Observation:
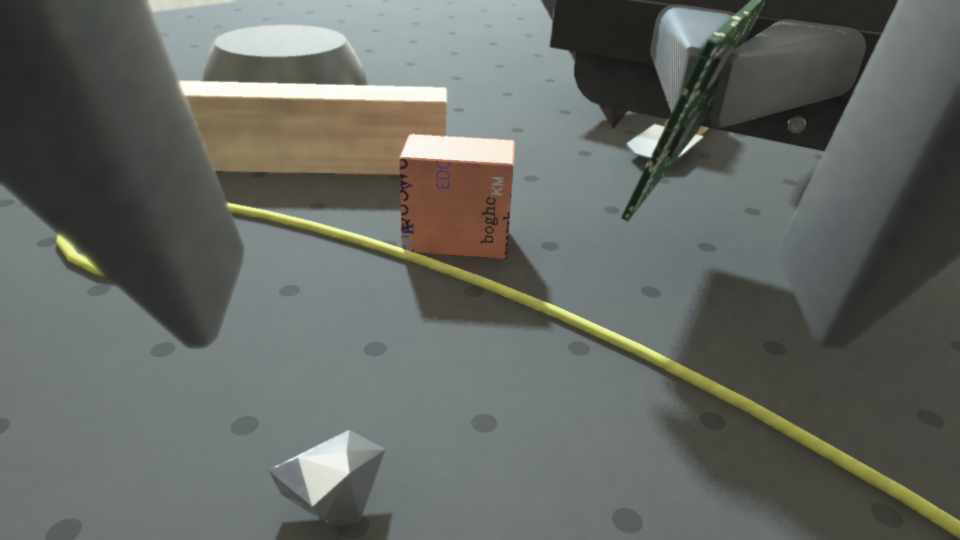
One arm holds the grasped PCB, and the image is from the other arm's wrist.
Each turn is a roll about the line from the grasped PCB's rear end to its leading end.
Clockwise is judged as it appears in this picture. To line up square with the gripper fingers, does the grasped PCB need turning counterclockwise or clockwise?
counterclockwise
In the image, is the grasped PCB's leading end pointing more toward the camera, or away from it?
toward
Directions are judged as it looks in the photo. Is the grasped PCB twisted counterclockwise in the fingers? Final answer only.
no
